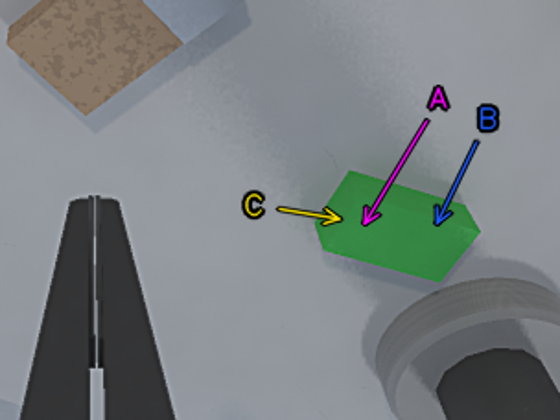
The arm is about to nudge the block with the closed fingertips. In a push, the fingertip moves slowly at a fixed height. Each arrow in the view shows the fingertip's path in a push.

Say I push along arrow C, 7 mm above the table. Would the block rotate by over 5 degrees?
No.
